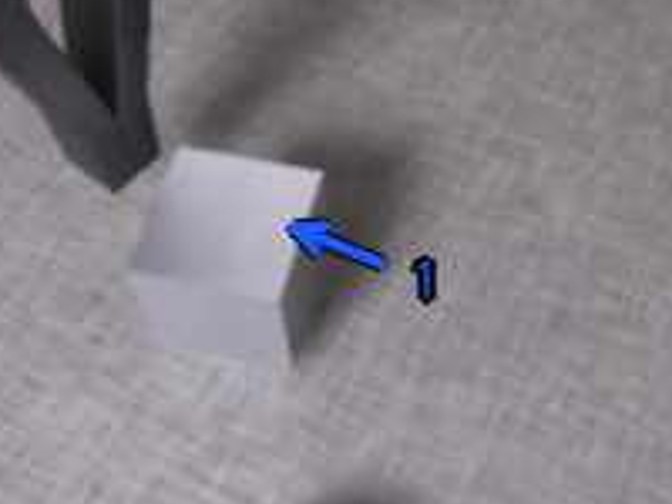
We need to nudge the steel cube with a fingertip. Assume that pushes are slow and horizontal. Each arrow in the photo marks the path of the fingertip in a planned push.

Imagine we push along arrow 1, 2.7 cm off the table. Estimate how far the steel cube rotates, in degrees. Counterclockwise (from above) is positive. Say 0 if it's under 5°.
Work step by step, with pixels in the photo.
The push goes from (381, 262) to (295, 228).
In the photo, it goes mostly left.
The center of mass is at (237, 260). Projected to the push's height, it's at (235, 251).
The push's line passes above the center of mass.
Pushing left, above the center of mass, turns it counterclockwise.
Answer: 20
